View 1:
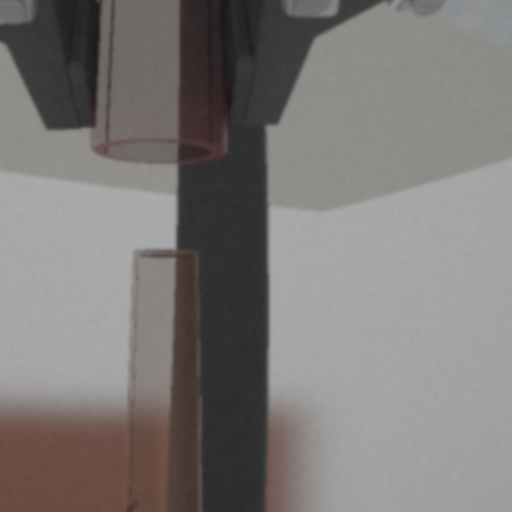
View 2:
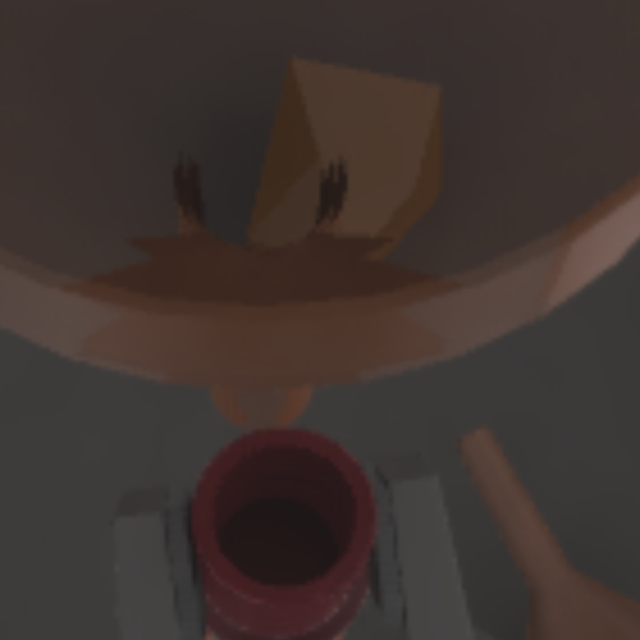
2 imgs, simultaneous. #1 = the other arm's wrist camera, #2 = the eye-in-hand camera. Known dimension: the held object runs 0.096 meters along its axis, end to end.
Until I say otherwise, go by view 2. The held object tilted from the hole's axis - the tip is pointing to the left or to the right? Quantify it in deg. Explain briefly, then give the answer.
Tip at [261, 382]
50 mm back along its center line: [260, 175]
If it were straight, that would be at [272, 227]
The difference has a component of 12.3 px to the left
At about 12.66 px/mm, that's 12.3 / 12.66 = 1.0 mm
Its rear end leans asin(1.0 / 50) = 1° that way, so its tip points to the right
Answer: 1° right
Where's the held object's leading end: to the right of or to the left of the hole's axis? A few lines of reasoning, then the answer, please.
Tip at [261, 382], hole at [284, 515]
Gap along the axis ≈ 14.9 mm
Pushed straight in, it lands at [258, 413]
Its miss has a component of 26.5 px to the left
Scale that way ≈ 8.74 px/mm
Offset = 26.5 / 8.74 = 3.0 mm
Answer: left
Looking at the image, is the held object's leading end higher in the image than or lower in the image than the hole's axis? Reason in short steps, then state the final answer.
Tip at [261, 382], hole at [284, 515]
Gap along the axis ≈ 14.9 mm
Pushed straight in, it lands at [258, 413]
Its miss has a component of 102.2 px toward the top of the picture
Scale that way ≈ 8.49 px/mm
Offset = 102.2 / 8.49 = 12.0 mm
Answer: higher
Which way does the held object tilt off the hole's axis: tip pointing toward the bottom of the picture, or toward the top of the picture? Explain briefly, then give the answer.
Tip at [261, 382]
50 mm back along its center line: [260, 175]
If it were straight, that would be at [272, 227]
The difference has a component of 52.9 px toward the top of the picture
At about 11.86 px/mm, that's 52.9 / 11.86 = 4.5 mm
Its rear end leans asin(4.5 / 50) = 5° that way, so its tip points toward the bottom of the picture
Answer: down
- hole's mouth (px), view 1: [158, 152]
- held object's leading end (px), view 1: [165, 251]
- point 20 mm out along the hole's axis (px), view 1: [155, 281]
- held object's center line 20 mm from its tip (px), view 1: [164, 363]
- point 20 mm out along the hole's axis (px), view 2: [290, 484]
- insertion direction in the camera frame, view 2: [-0.05, 0.43, 0.90]
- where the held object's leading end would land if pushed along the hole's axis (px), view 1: [166, 166]
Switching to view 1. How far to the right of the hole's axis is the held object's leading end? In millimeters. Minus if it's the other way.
+1.4
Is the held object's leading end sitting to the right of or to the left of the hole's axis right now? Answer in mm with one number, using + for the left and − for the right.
-1.4
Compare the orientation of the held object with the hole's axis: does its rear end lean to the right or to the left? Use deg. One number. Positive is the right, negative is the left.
0
